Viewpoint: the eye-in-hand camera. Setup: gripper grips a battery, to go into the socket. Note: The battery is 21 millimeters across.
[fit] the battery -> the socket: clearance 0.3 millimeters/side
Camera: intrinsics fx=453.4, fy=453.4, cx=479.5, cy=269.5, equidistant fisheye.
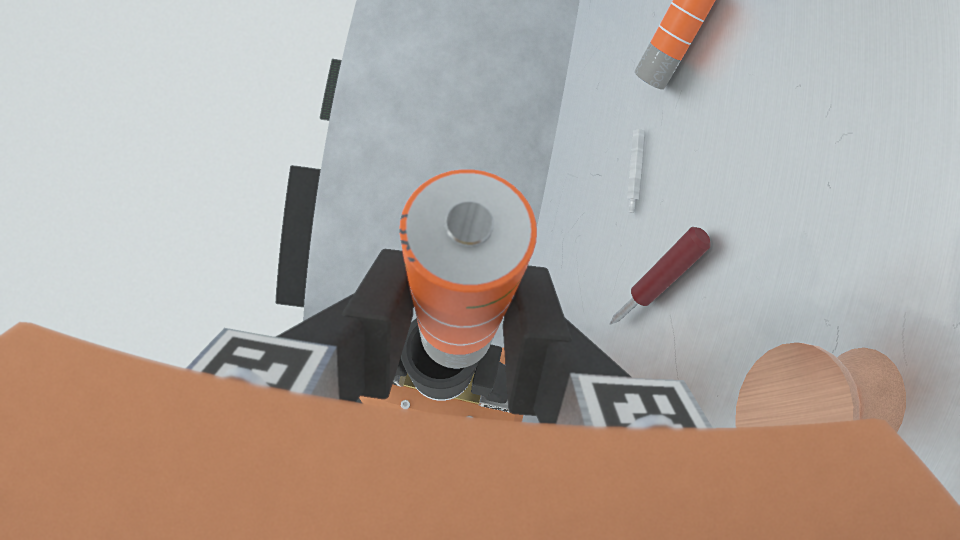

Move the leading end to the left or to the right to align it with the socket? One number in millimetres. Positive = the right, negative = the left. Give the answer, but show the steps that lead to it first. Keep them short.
Leading end at [456, 333], socket at [440, 348]
Gap along the axis ≈ 28.0 mm
Pushed straight in, it lands at [454, 351]
Its miss has a component of 14.1 px to the right
Scale that way ≈ 2.82 px/mm
Offset = 14.1 / 2.82 = 5.0 mm
So: -5.0
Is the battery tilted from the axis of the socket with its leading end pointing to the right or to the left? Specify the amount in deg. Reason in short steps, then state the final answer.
Leading end at [456, 333]
50 mm back along its center line: [463, 273]
If it were straight, that would be at [463, 273]
The difference has a component of 0.0 px to the left
At about 5.23 px/mm, that's 0.0 / 5.23 = 0.0 mm
Its back end leans asin(0.0 / 50) = 0° that way
So: 0°
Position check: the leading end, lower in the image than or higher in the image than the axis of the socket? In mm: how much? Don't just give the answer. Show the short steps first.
Leading end at [456, 333], socket at [440, 348]
Gap along the axis ≈ 28.0 mm
Pushed straight in, it lands at [454, 351]
Its miss has a component of 2.6 px toward the bottom of the picture
Scale that way ≈ 2.75 px/mm
Offset = 2.6 / 2.75 = 0.9 mm
So: Lower, 0.9 mm
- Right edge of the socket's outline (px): [470, 349]
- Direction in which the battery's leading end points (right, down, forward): [-0.08, 0.36, 0.93]
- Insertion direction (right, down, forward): [-0.08, 0.36, 0.93]
